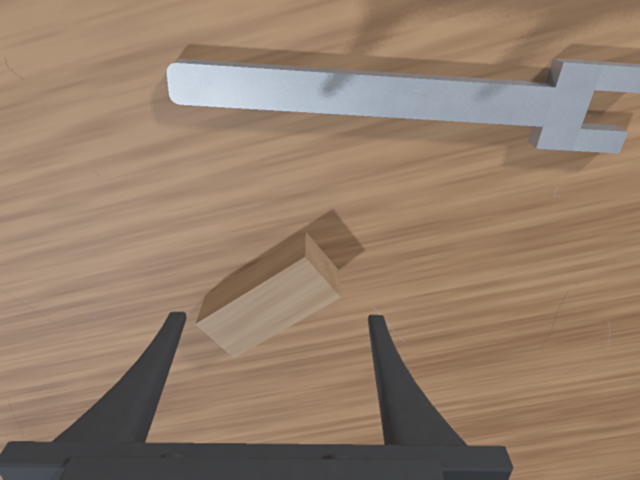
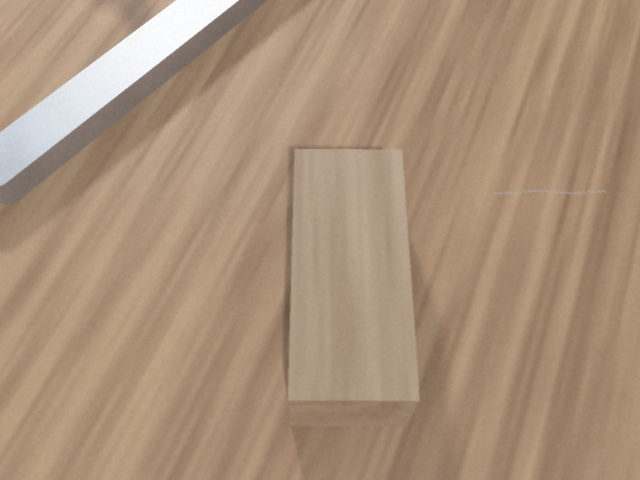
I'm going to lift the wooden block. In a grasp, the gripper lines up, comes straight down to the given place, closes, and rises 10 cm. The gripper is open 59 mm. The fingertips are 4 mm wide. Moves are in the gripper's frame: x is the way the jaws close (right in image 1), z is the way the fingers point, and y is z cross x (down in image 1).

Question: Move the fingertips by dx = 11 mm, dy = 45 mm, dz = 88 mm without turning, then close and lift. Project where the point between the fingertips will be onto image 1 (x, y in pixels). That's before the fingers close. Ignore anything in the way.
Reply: (311, 273)

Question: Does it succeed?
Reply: No.
